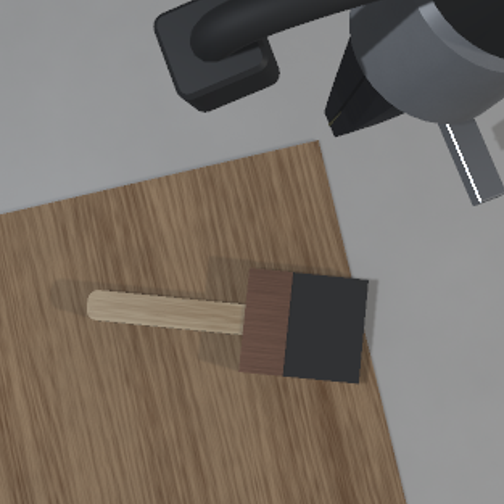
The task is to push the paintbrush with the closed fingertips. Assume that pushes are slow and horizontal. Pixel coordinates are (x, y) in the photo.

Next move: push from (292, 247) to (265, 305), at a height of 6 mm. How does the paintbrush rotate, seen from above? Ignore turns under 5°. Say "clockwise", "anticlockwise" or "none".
none
